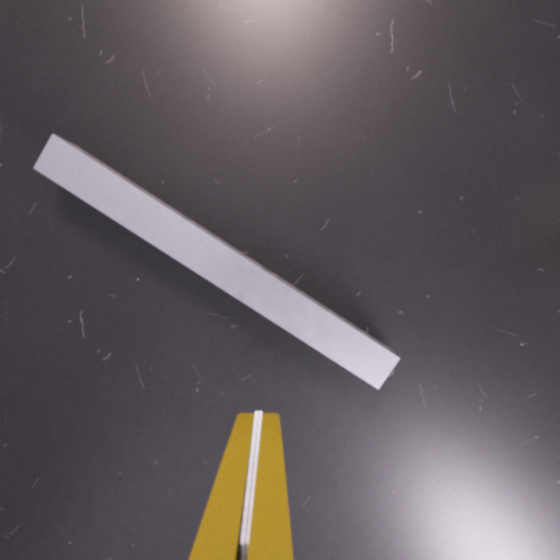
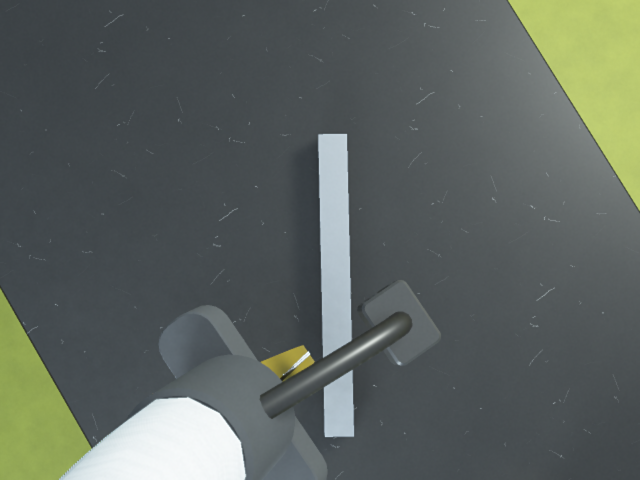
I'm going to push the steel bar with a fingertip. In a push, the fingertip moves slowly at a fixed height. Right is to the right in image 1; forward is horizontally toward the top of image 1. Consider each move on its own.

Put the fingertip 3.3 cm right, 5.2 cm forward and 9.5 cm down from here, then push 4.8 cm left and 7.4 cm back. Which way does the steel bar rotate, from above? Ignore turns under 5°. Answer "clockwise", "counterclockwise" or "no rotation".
clockwise

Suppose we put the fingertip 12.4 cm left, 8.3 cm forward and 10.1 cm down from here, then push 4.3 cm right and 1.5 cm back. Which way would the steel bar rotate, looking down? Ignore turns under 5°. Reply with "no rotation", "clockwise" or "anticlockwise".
no rotation

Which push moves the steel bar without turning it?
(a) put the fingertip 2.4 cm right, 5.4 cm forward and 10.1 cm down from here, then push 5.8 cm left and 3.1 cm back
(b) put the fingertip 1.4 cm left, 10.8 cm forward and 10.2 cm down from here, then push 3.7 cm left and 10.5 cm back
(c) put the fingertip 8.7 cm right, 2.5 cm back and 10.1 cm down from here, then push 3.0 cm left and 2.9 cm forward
(c)

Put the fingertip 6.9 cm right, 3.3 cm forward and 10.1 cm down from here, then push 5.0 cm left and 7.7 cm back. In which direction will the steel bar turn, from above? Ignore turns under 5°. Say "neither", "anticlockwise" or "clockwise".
clockwise

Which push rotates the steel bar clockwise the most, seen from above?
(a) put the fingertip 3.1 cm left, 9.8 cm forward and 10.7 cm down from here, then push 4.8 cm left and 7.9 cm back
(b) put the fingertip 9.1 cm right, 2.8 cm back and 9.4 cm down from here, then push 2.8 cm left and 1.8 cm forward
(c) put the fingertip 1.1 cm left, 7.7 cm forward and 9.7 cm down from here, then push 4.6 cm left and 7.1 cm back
(c)

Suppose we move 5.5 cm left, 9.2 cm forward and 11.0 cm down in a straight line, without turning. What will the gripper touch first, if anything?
The steel bar

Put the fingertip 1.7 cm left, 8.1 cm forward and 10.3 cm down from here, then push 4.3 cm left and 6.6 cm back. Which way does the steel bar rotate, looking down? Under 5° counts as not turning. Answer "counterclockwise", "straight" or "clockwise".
counterclockwise

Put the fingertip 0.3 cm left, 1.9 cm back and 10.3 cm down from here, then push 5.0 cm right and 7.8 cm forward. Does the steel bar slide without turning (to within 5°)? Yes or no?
No

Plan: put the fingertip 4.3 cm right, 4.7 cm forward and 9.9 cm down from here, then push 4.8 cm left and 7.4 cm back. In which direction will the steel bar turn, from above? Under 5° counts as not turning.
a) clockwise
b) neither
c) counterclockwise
a

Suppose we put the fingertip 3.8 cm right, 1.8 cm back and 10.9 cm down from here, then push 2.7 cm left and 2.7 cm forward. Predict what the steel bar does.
It slides along with almost no turn.

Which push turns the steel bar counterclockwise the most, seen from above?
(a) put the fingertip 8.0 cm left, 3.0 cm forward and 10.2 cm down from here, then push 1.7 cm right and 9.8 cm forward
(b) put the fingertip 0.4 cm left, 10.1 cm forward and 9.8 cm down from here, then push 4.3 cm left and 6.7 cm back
(b)
